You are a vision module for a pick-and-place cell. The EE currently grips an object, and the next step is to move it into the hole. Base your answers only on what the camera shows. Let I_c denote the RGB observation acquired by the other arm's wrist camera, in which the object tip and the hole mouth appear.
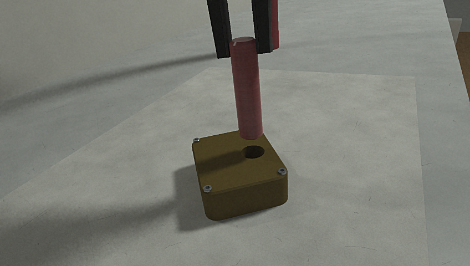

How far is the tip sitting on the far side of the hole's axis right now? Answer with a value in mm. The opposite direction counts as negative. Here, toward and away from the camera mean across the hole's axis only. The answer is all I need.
0

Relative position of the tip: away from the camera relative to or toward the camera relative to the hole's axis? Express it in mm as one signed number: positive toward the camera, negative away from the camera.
0
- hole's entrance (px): (252,151)
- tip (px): (251,135)
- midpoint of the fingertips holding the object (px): (245,55)
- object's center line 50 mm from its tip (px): (246,76)
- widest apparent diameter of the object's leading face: 19 px
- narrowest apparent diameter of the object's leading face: 9 px
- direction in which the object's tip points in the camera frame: [0.10, 0.86, 0.50]
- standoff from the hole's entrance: 16 mm
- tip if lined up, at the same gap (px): (251,135)
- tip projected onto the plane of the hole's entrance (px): (252,151)
